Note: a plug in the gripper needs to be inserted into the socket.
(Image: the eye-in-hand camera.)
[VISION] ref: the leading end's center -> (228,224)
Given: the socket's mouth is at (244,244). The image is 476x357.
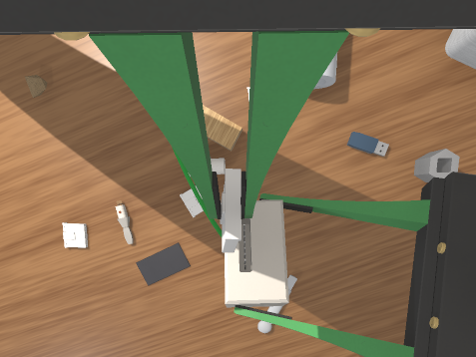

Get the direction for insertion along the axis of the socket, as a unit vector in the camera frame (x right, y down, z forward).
[-0.01, 0.24, 0.97]
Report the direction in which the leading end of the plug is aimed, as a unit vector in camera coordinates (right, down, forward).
[-0.11, 0.23, 0.97]
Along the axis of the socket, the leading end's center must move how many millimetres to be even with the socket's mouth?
12.0 mm
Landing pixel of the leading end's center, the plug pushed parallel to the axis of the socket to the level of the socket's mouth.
(228,232)
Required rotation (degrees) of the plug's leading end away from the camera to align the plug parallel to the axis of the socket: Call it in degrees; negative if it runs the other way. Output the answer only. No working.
0
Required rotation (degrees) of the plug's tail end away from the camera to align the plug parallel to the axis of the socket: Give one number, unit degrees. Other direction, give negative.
0
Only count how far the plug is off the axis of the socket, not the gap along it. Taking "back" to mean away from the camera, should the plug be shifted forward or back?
forward
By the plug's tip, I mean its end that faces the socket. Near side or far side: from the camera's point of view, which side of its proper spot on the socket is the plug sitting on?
Far side
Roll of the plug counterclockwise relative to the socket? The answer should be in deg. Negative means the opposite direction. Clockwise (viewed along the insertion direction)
-1
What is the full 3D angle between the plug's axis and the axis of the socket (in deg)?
6
